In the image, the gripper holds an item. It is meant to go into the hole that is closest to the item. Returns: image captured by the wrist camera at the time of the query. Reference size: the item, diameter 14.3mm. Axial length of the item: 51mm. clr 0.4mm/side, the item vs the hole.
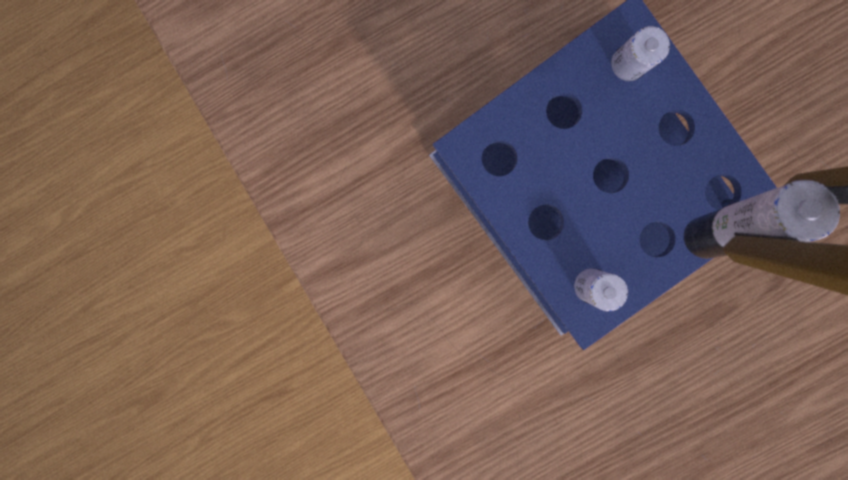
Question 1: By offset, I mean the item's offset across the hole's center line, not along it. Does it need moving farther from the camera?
Yes.
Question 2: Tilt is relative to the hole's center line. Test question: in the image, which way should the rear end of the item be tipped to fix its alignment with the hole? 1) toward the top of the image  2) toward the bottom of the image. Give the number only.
2
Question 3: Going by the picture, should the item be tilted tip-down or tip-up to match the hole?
tip-up
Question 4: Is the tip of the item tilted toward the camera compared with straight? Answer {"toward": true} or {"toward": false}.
{"toward": false}
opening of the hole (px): (657, 239)
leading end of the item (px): (705, 237)
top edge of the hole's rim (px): (658, 221)
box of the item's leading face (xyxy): [682, 216, 728, 258]
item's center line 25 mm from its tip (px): (747, 226)
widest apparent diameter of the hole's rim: 36 px
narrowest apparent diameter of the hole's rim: 35 px
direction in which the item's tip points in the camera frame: [0.10, 0.12, 0.99]
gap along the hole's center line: 41.8 mm
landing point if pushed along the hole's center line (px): (649, 234)
